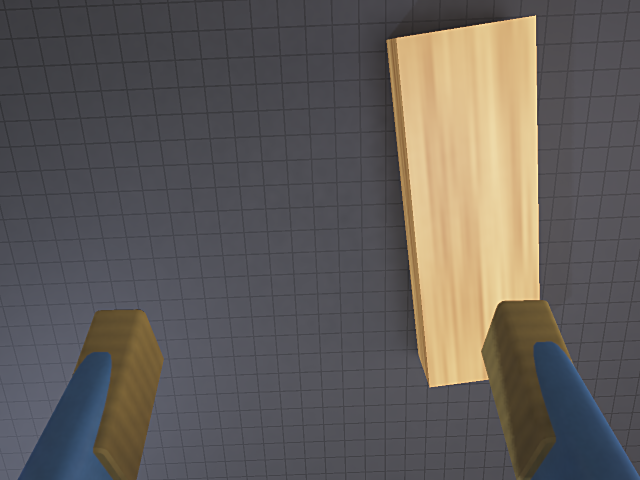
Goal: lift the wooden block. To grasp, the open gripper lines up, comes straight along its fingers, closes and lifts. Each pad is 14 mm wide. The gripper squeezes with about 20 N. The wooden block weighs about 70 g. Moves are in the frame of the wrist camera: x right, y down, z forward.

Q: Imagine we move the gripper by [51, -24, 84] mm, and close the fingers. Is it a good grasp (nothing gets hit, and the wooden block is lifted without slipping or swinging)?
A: Yes
